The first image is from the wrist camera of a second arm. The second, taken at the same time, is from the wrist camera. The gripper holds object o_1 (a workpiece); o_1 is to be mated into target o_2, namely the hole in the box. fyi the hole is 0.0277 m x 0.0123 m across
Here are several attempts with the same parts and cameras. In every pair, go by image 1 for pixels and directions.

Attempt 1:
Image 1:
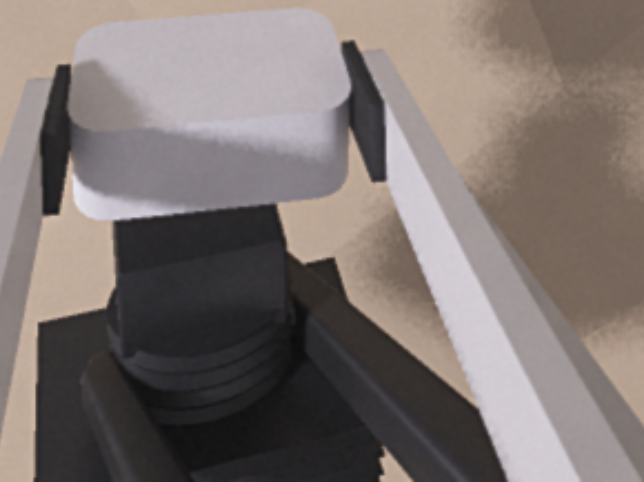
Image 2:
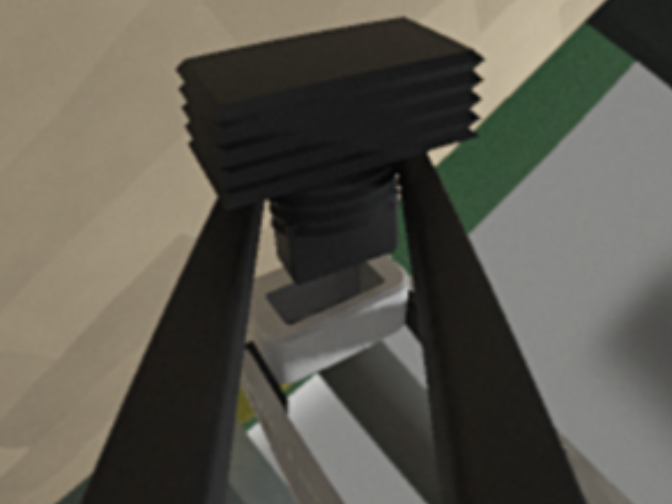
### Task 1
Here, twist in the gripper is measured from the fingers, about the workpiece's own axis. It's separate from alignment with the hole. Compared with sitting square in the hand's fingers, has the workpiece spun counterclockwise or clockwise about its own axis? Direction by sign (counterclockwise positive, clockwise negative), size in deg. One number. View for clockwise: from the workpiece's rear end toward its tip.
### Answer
26

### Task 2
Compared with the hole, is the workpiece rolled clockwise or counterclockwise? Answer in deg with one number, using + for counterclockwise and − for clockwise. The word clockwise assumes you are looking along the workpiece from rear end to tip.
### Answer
-6

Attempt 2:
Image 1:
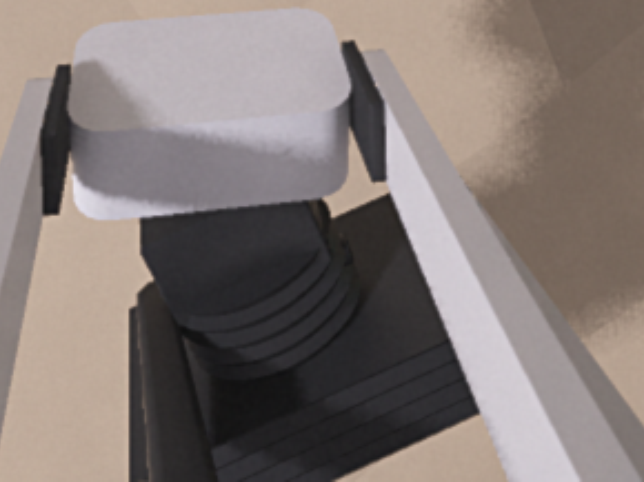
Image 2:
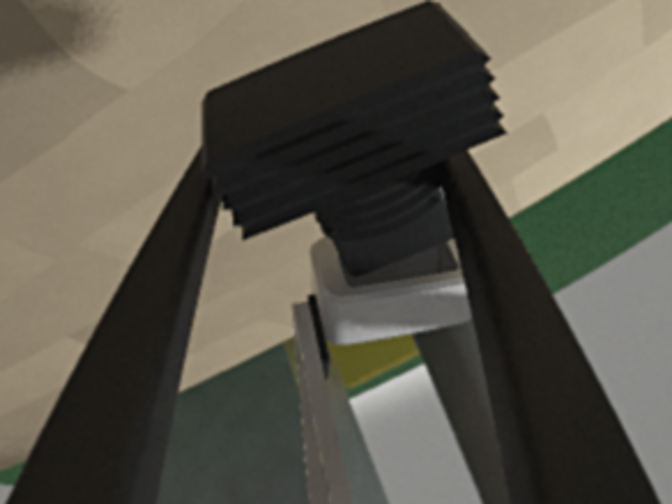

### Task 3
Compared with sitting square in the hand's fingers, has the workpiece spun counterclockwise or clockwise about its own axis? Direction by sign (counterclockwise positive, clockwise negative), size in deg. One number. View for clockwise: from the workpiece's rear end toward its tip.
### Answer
11

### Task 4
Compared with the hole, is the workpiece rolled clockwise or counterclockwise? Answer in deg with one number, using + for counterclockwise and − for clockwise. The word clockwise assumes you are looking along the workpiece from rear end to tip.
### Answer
-2

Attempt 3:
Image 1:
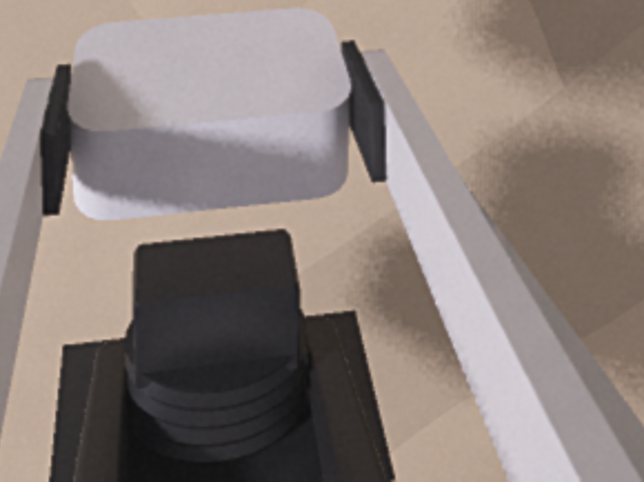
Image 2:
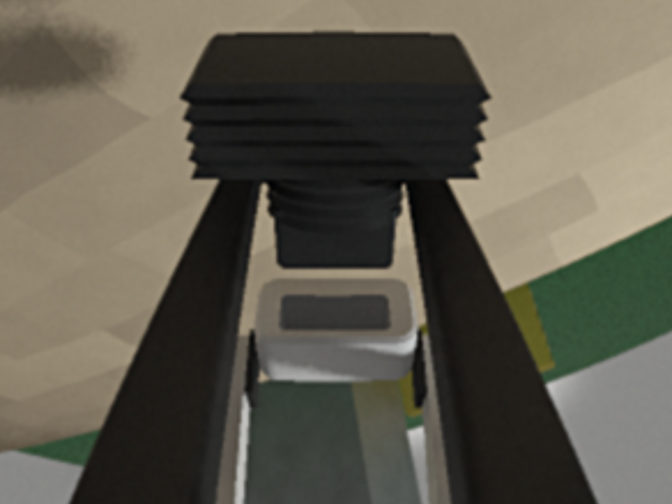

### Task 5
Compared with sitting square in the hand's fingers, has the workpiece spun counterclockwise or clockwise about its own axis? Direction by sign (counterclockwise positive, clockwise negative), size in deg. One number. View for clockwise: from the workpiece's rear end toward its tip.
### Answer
0

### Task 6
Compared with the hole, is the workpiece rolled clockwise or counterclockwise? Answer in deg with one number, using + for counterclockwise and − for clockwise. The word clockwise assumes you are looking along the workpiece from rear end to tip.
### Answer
0

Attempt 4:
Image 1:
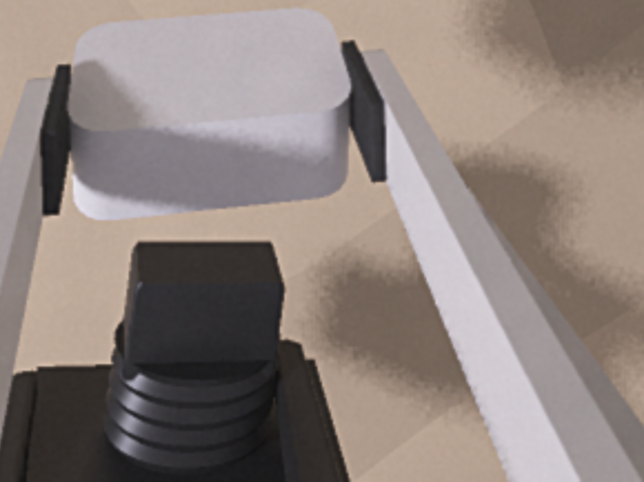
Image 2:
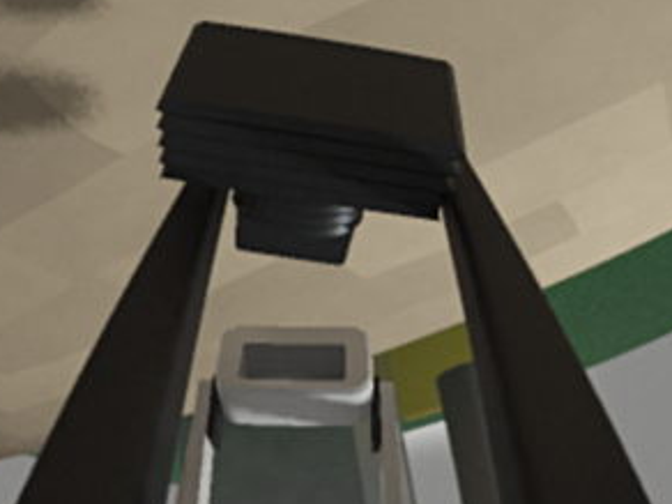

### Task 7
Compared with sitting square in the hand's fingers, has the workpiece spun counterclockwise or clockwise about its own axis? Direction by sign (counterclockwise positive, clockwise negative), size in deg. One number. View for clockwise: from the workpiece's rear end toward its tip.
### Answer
-4

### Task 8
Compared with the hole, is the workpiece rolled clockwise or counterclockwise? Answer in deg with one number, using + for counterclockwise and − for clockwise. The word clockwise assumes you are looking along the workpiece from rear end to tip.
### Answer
-3

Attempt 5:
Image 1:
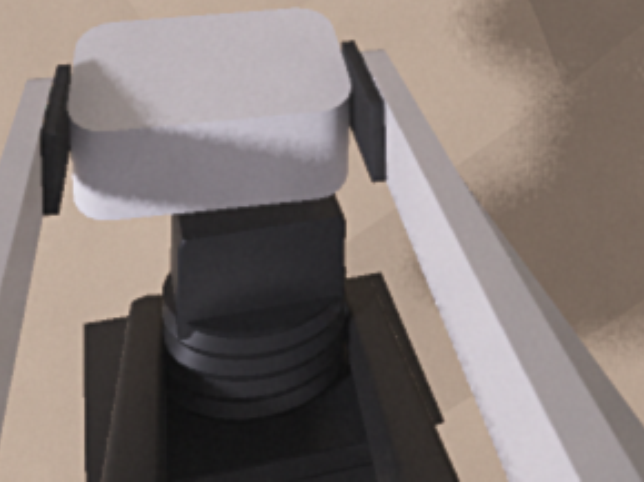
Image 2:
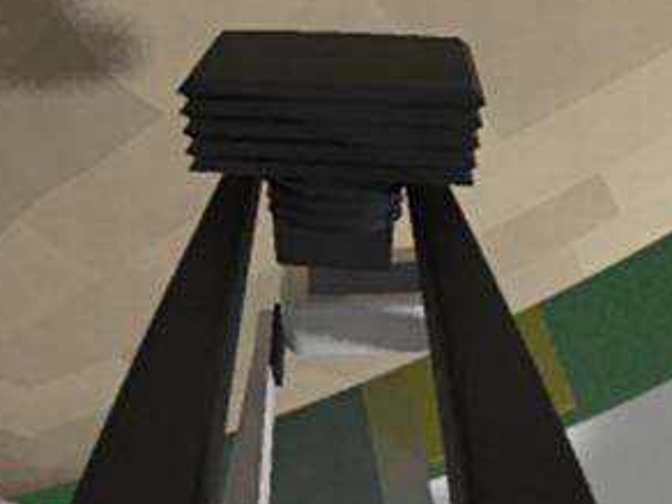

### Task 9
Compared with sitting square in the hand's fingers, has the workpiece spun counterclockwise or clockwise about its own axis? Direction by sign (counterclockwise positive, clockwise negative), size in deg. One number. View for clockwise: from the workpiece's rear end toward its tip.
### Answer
-5

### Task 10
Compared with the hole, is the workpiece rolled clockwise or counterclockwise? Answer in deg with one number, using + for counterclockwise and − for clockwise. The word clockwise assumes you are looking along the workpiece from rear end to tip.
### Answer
-5

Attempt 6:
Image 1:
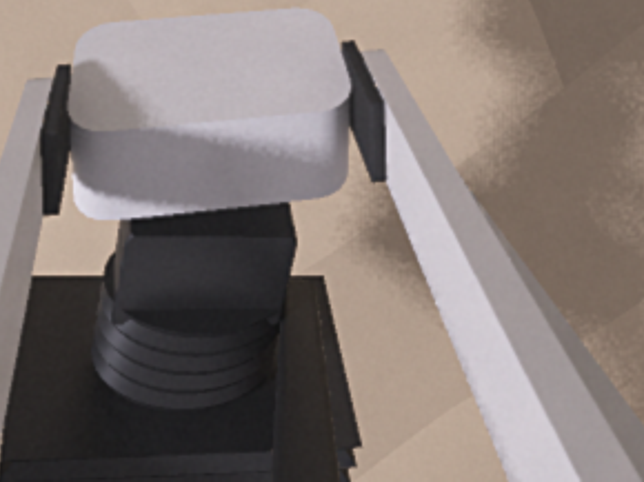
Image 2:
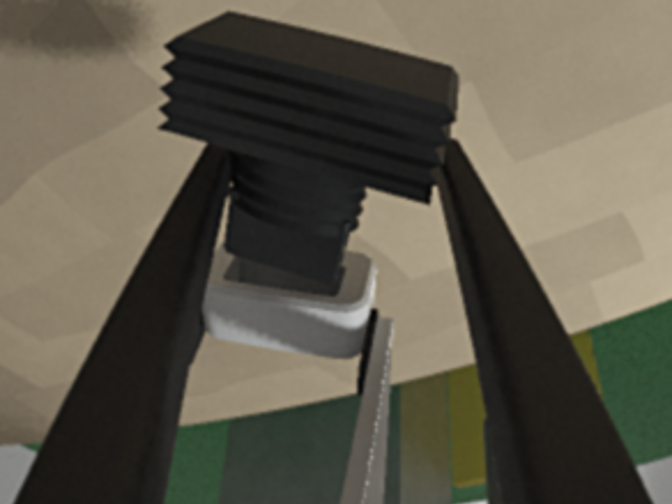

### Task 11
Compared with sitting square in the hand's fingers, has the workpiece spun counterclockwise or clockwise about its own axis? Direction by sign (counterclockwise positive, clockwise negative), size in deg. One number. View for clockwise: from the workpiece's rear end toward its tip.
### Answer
-13

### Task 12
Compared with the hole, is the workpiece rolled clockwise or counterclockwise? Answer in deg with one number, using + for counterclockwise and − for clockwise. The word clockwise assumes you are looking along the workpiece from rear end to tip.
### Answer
-1
